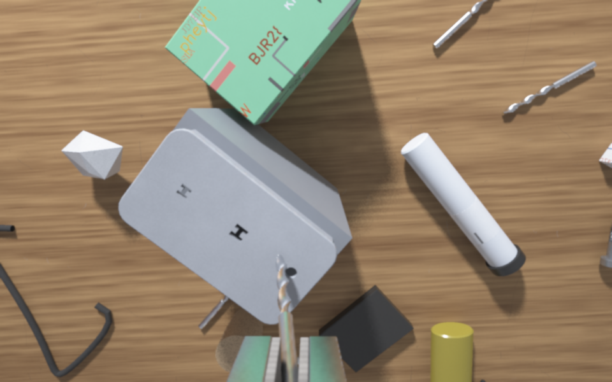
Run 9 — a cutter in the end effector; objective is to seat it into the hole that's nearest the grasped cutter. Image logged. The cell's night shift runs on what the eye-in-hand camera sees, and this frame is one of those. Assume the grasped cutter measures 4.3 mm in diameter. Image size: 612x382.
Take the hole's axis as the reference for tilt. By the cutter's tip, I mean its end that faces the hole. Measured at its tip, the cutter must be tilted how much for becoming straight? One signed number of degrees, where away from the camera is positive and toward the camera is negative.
+7°
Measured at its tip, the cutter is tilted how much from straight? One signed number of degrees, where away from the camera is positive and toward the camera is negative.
-7°
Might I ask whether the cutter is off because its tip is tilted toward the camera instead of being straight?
Yes
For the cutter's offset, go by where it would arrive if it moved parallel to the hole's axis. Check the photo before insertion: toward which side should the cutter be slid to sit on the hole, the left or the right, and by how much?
The right, 4.6 mm
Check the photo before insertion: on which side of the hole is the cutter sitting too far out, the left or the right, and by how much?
The left, 4.6 mm
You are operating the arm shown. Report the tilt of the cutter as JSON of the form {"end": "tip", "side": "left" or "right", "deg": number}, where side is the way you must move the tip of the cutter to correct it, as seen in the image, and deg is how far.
{"end": "tip", "side": "right", "deg": 8}
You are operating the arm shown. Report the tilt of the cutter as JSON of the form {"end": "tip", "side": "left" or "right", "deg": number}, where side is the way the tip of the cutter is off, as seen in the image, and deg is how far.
{"end": "tip", "side": "left", "deg": 8}
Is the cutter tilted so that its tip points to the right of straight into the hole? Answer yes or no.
no
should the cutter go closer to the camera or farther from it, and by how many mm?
farther from the camera, 5.5 mm
